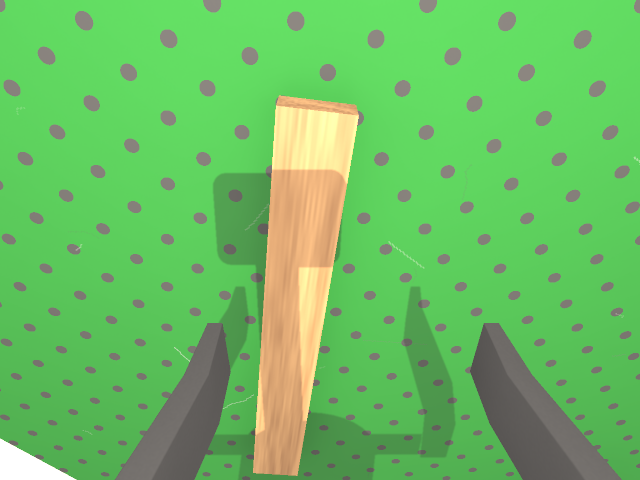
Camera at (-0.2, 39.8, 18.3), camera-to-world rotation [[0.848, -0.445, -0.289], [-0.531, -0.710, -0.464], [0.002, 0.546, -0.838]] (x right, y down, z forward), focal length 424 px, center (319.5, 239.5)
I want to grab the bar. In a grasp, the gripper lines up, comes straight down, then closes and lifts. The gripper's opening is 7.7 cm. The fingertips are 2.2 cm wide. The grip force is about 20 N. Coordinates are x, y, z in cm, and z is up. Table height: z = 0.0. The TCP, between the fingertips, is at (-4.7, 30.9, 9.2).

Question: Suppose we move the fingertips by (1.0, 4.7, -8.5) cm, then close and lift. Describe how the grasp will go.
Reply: It's held firmly, and lifts cleanly.

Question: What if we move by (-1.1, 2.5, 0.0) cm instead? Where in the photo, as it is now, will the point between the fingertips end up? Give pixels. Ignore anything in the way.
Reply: (277, 312)

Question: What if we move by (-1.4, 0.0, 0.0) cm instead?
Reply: (314, 364)

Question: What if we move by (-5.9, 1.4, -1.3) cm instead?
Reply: (187, 358)

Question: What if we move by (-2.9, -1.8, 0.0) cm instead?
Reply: (305, 410)

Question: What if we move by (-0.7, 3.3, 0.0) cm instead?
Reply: (271, 287)

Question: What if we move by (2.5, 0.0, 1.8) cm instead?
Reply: (440, 366)

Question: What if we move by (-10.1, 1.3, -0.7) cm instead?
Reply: (100, 414)

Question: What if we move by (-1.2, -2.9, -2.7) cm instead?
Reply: (357, 351)
